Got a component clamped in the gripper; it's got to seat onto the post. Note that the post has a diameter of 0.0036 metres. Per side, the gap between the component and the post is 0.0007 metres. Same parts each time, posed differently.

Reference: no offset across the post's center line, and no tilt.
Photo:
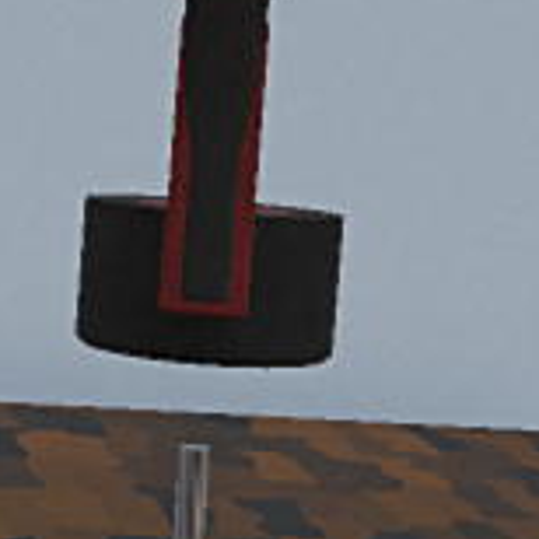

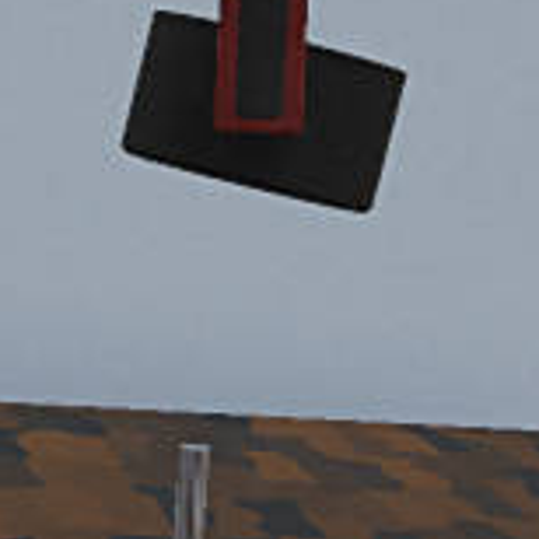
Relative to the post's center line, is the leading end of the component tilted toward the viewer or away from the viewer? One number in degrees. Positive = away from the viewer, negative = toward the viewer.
-1
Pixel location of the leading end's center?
(244, 183)
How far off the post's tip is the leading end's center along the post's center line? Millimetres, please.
32 mm

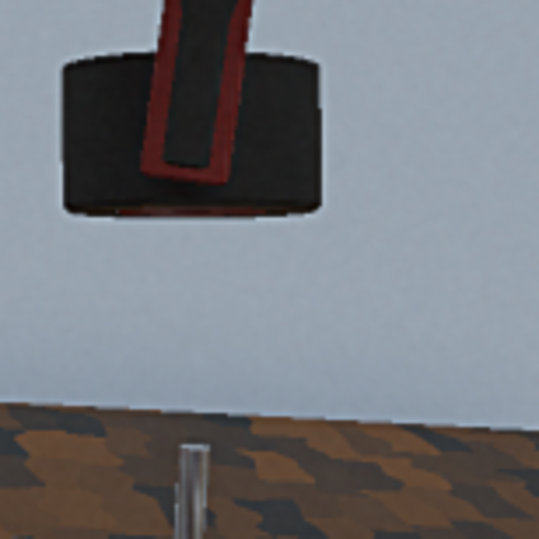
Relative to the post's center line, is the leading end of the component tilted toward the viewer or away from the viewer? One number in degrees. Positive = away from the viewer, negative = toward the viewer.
-7
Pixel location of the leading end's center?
(191, 212)
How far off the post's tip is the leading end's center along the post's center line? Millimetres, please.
28 mm

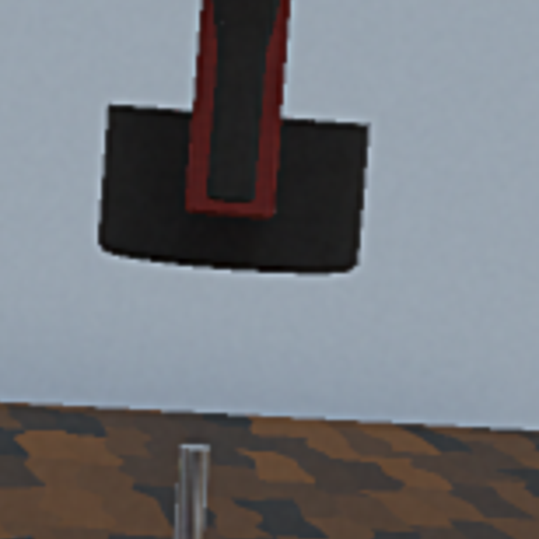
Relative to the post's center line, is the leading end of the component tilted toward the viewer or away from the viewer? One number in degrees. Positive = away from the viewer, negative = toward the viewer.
0
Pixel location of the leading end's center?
(227, 259)
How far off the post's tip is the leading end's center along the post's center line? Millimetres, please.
23 mm

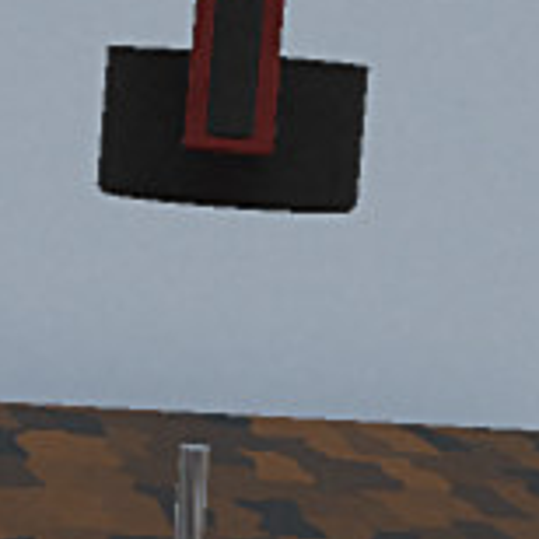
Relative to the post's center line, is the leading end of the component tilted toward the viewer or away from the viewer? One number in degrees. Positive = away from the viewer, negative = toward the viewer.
0
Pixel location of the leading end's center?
(226, 201)
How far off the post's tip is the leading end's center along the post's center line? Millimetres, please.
30 mm

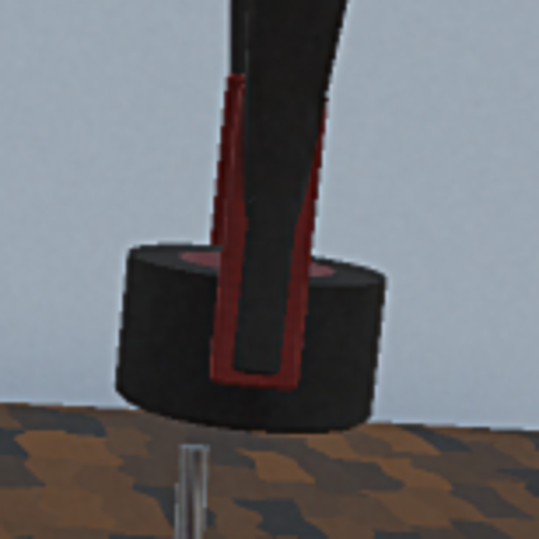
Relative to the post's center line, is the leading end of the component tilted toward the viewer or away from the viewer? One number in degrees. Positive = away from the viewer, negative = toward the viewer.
2
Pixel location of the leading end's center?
(242, 405)
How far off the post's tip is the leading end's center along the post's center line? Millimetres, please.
6 mm

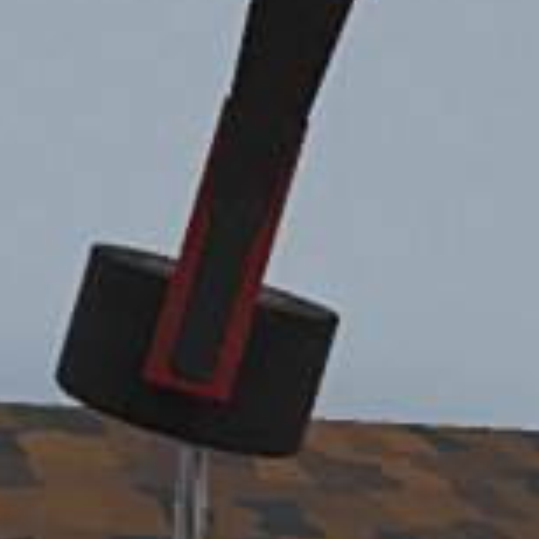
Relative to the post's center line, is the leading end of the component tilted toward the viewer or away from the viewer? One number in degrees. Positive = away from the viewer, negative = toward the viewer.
0
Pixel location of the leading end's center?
(176, 417)
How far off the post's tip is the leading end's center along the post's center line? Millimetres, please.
3 mm

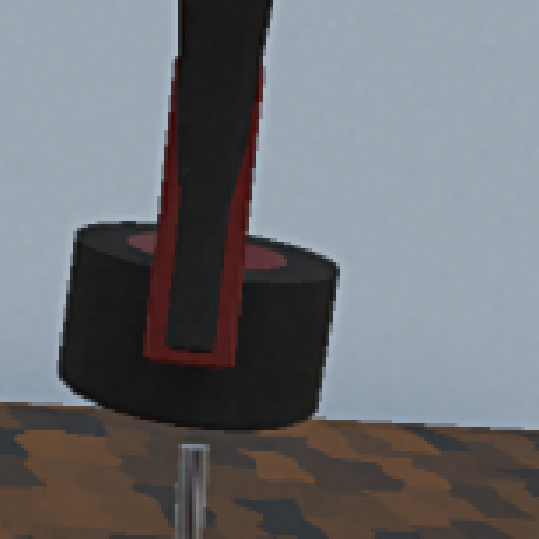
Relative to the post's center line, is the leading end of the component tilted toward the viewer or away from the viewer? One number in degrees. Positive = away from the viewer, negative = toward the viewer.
6
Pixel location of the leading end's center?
(187, 393)
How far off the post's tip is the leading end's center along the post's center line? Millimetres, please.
7 mm
